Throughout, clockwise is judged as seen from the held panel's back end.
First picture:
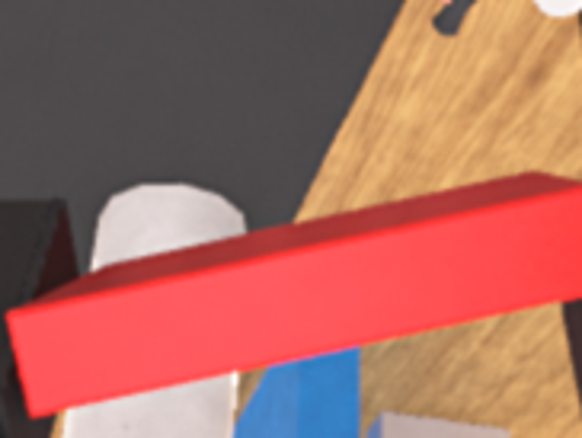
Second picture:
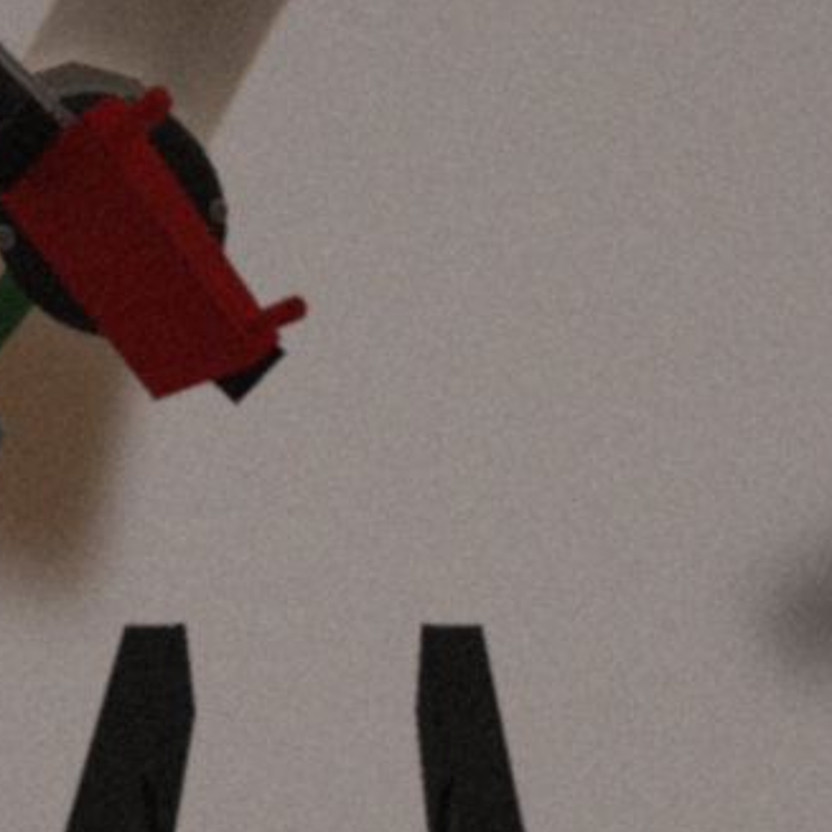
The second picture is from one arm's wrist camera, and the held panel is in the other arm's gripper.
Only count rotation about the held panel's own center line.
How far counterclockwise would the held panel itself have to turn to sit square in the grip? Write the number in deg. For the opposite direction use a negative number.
-12
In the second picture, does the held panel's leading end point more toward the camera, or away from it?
Toward
